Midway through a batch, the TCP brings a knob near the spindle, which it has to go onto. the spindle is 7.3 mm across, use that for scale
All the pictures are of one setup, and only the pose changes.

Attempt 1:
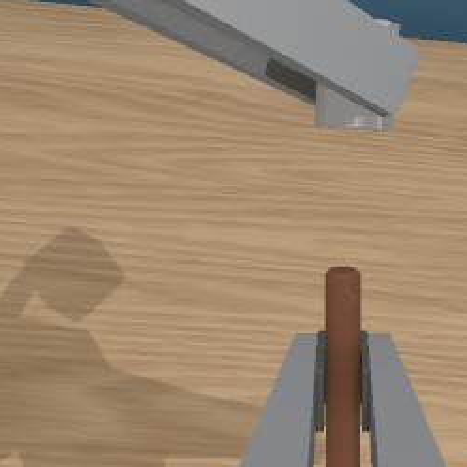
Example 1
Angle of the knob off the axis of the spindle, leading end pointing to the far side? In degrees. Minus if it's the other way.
-4.8

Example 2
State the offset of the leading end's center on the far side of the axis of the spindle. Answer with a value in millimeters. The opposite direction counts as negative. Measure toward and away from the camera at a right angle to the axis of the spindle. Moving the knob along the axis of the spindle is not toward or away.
8.0
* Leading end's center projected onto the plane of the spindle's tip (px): (352, 260)
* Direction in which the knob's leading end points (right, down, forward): [-0.06, 0.98, 0.17]

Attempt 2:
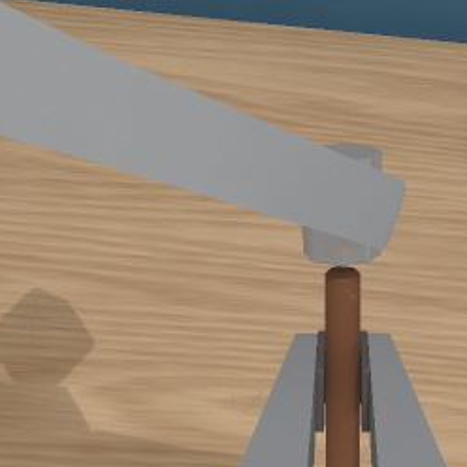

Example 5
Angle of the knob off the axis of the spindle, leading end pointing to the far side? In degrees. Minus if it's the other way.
6.1

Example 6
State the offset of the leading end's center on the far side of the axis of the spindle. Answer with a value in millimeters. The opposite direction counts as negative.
0.1
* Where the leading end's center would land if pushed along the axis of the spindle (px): (342, 269)
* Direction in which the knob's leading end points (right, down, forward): [0.01, 0.93, 0.36]

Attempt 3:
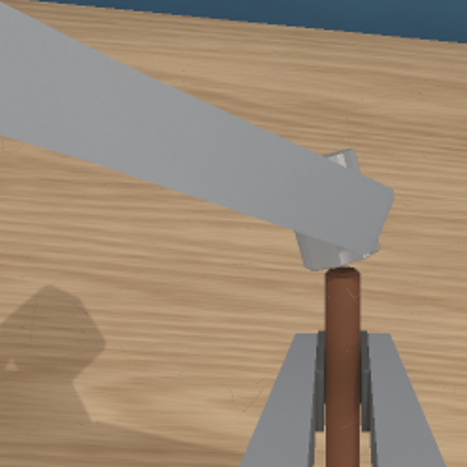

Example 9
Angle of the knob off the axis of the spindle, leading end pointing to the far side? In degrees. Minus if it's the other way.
-2.6

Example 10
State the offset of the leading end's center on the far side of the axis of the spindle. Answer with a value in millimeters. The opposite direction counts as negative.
0.0
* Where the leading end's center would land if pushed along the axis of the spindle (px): (342, 269)
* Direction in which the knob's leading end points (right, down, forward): [0.26, 0.94, 0.21]

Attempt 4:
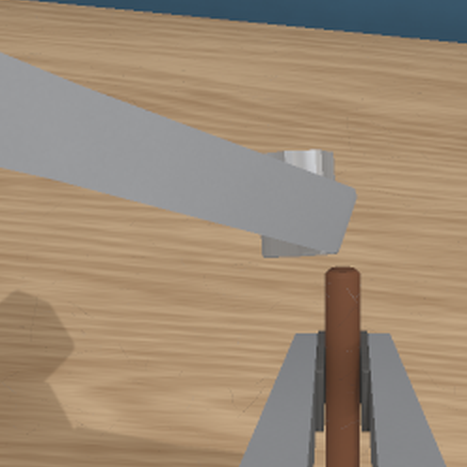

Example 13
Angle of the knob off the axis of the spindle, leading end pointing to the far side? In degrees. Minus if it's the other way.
-11.4

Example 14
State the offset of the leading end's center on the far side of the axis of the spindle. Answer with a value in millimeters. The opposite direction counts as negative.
4.0
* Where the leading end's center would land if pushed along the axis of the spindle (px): (300, 265)
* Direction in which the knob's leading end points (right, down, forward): [0.05, 1.00, 0.06]

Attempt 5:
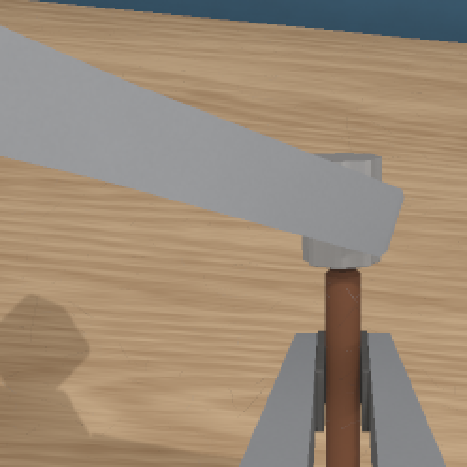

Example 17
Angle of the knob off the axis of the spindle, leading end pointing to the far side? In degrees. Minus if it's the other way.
0.3

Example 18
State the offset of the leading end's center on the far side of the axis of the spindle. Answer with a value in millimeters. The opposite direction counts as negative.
-0.1
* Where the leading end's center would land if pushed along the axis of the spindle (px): (342, 269)
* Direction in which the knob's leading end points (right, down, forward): [0.00, 0.97, 0.26]

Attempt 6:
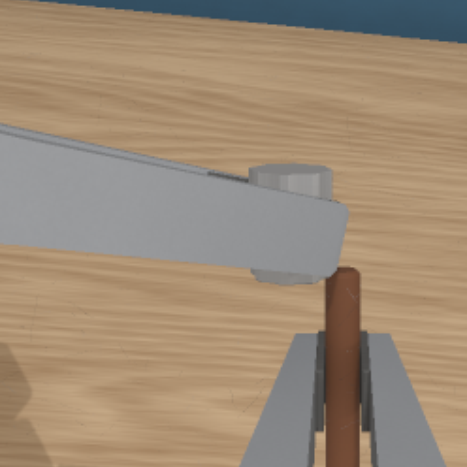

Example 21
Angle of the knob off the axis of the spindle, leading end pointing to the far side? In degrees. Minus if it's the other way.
1.1

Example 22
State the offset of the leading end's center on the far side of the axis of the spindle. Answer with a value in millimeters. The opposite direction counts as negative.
-5.5
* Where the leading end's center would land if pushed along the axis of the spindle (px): (291, 276)
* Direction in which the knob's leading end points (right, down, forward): [-0.01, 0.96, 0.27]

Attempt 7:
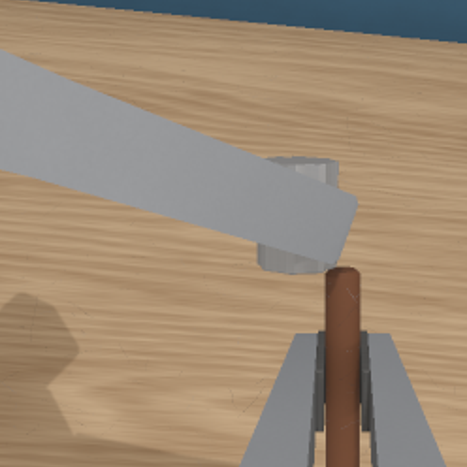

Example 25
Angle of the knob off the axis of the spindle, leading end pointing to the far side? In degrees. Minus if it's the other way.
-0.7

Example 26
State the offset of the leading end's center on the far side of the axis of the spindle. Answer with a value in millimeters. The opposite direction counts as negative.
-3.0
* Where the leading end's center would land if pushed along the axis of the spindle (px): (296, 273)
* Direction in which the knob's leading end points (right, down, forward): [-0.02, 0.97, 0.24]

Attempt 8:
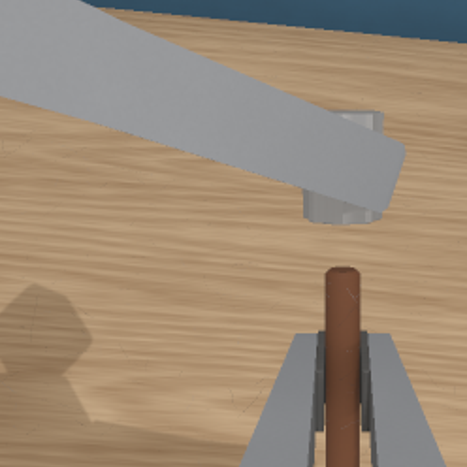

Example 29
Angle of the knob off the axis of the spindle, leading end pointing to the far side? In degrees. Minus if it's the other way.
0.0

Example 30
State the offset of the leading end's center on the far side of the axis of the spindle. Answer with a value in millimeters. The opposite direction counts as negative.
0.0
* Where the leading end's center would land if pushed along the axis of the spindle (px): (342, 269)
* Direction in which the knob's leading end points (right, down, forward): [0.00, 0.97, 0.26]
